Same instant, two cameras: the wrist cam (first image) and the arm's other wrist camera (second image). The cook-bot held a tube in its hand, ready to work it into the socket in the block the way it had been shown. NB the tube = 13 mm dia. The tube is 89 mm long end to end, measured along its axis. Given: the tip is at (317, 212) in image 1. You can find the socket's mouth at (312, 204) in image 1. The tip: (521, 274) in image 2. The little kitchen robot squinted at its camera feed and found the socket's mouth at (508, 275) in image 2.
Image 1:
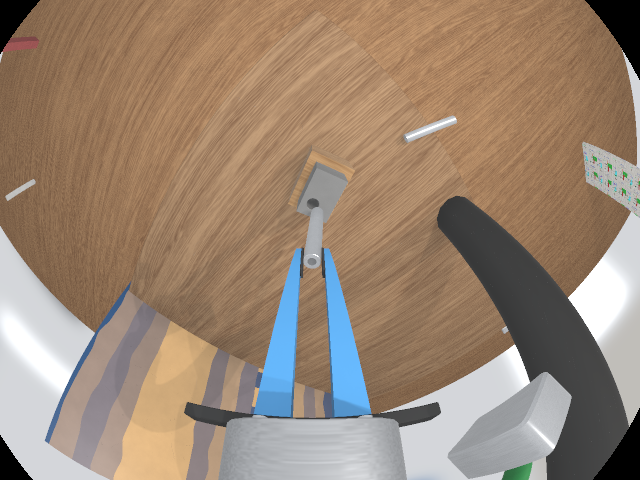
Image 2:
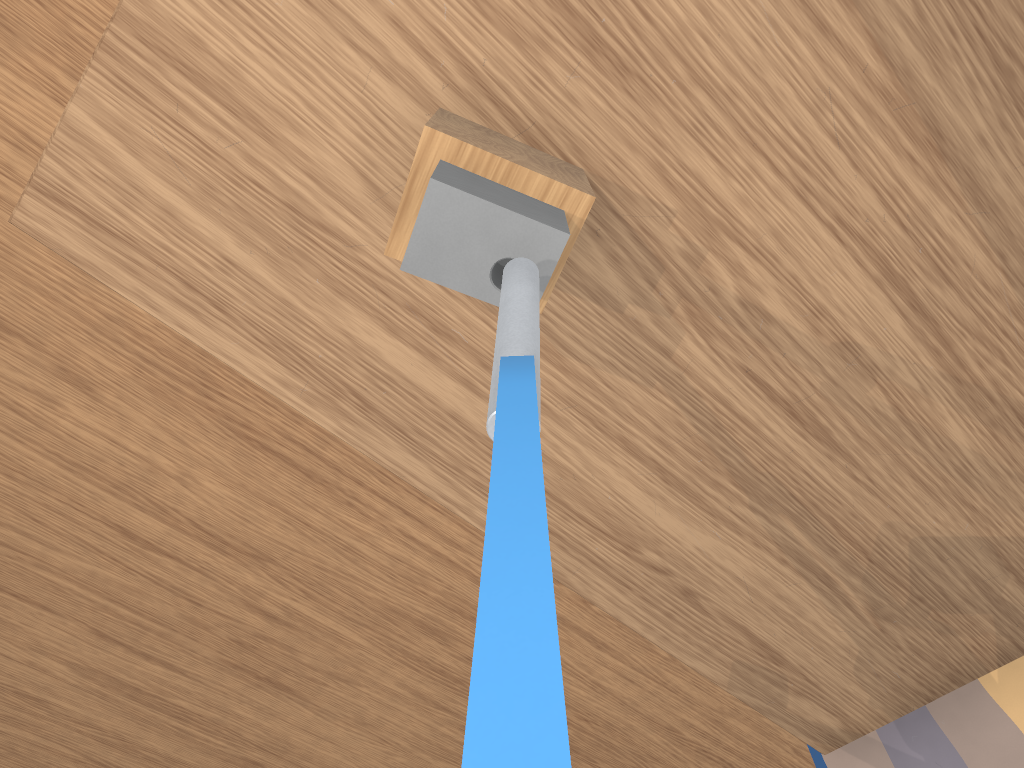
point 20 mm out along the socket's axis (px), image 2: (508, 296)
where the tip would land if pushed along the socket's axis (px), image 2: (520, 263)
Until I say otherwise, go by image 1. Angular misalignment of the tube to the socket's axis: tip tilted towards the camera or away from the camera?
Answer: away
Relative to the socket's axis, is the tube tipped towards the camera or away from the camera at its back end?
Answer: towards
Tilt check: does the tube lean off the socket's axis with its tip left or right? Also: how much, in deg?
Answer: 3° right
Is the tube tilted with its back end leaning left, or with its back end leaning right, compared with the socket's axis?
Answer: left
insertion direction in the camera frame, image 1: [0.00, -0.54, 0.84]
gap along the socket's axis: 11.6 mm
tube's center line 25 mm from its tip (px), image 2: (519, 306)
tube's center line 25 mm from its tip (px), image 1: (316, 222)
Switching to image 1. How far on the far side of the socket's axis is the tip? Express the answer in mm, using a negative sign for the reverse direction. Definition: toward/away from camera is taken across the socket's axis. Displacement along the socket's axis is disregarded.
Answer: +4.9
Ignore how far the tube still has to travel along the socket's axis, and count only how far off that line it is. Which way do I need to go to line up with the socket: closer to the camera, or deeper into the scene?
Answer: Closer to the camera.
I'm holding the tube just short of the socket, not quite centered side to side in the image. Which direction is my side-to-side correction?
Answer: Leftward.
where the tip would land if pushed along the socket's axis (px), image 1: (317, 208)
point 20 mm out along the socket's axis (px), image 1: (312, 211)
